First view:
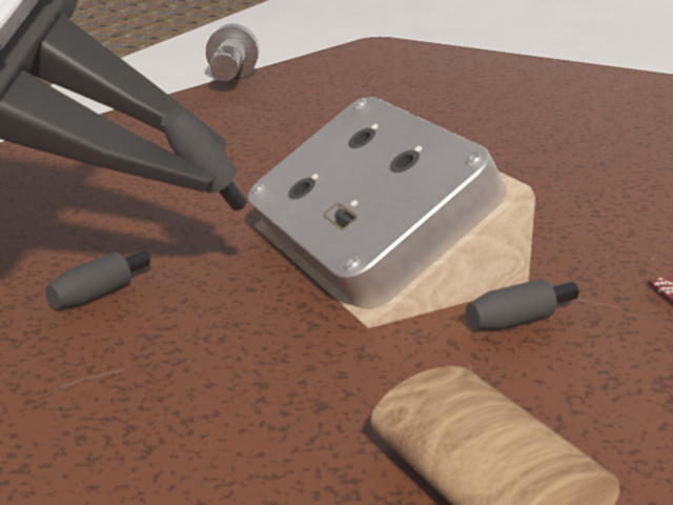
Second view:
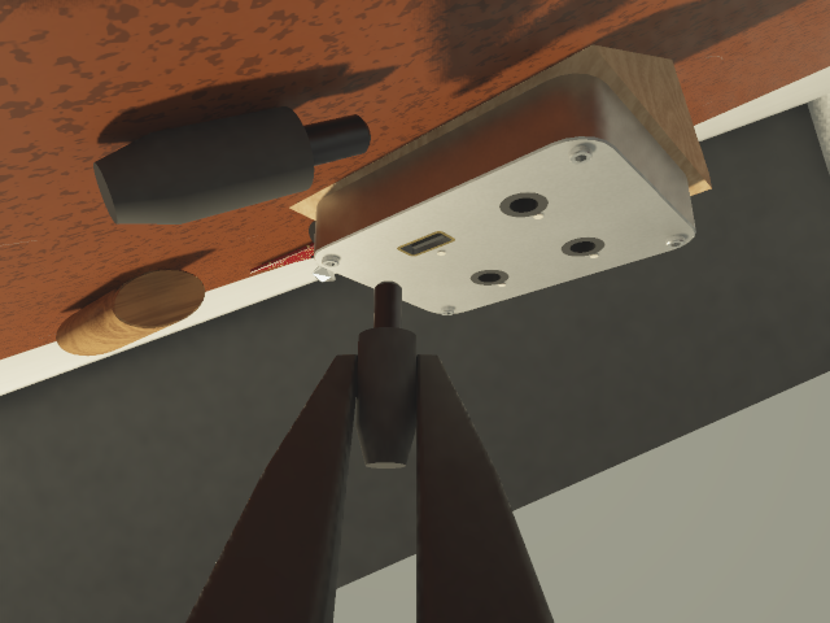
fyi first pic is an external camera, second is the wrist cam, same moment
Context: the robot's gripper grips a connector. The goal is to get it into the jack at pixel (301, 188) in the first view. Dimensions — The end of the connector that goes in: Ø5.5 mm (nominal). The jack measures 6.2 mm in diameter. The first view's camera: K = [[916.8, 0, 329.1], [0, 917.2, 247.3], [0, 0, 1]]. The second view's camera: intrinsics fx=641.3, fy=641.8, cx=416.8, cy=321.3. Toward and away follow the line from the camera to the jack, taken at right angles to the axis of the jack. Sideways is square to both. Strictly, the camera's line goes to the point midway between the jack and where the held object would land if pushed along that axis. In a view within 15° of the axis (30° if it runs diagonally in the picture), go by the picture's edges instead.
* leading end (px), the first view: (241, 206)
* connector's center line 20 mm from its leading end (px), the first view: (203, 157)
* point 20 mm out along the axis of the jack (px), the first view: (270, 143)
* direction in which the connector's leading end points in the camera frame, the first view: [0.49, 0.67, 0.55]
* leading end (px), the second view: (388, 284)
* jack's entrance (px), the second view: (523, 205)
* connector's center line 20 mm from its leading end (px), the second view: (386, 382)
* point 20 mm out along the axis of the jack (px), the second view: (529, 291)
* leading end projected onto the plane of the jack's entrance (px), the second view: (389, 196)
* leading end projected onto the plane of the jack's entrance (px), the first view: (275, 251)
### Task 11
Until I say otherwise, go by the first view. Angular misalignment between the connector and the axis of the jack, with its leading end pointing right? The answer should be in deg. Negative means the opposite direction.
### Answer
1
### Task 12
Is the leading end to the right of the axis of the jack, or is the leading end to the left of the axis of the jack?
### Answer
left
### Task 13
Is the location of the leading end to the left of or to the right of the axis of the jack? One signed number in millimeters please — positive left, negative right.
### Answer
18.7
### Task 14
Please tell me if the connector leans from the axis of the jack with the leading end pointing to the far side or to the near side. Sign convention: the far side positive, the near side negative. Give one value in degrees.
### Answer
0
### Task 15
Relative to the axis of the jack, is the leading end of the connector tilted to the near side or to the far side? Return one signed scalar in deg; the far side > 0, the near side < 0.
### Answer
0
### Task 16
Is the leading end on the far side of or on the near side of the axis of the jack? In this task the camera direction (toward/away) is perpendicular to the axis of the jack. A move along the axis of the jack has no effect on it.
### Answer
near side
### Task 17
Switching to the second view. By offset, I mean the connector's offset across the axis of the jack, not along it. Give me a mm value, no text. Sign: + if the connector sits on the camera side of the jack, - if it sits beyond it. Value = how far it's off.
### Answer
5.6
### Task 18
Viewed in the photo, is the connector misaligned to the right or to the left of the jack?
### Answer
Left
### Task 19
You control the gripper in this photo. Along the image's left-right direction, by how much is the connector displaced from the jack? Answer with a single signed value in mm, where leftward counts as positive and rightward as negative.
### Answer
+28.3 mm
